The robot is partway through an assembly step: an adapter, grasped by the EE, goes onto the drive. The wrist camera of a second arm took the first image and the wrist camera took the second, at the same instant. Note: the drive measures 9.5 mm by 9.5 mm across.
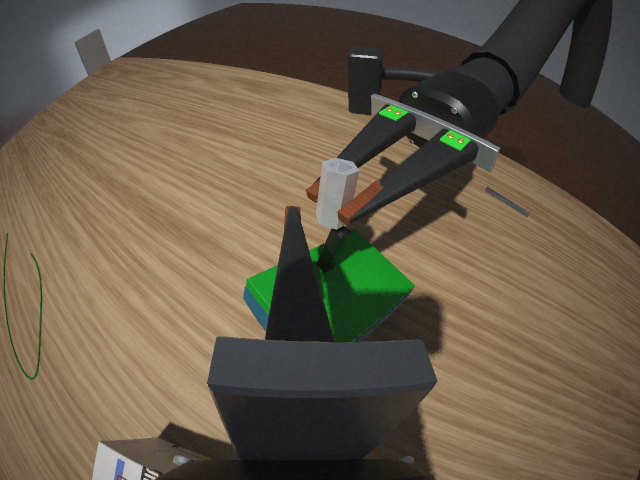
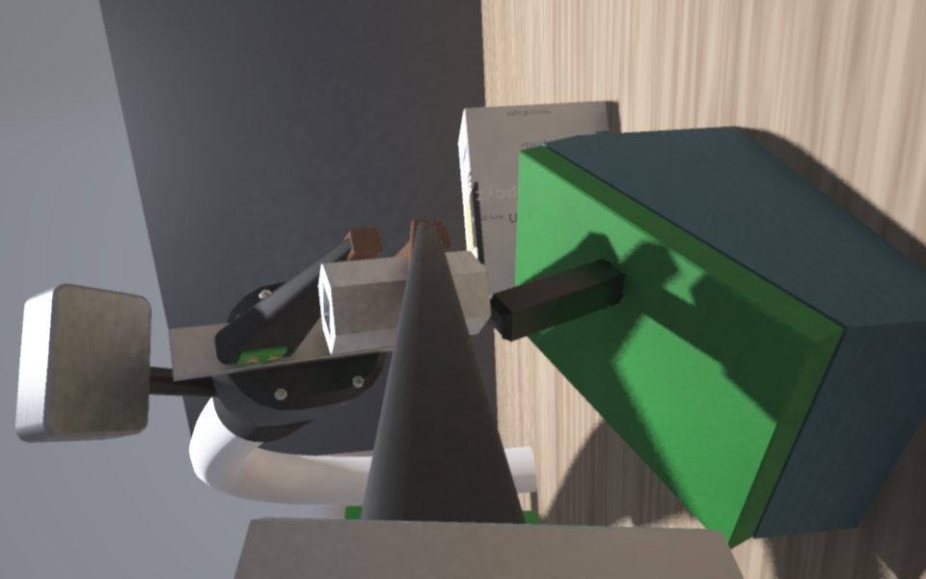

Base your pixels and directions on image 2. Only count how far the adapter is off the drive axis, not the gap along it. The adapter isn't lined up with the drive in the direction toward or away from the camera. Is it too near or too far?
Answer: Too near
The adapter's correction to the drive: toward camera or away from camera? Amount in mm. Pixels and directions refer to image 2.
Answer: Away from camera, 1 mm.
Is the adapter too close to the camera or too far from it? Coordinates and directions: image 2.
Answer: Too close
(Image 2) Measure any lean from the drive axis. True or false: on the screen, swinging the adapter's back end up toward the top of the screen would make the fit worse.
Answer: True
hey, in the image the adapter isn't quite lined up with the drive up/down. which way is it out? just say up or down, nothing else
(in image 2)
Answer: up
